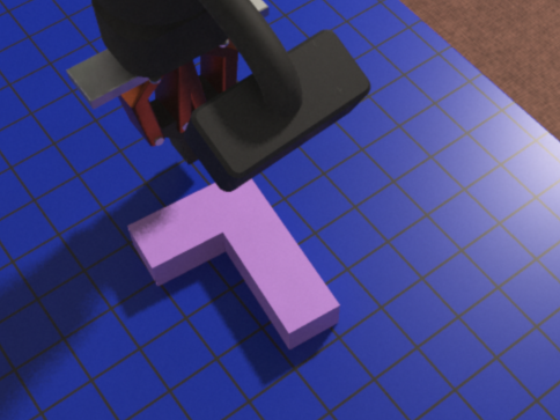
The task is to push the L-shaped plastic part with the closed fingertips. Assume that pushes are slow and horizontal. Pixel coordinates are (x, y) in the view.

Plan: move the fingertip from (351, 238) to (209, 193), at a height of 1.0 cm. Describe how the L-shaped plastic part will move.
It slides, and turns counterclockwise by about 20° (seen from above).
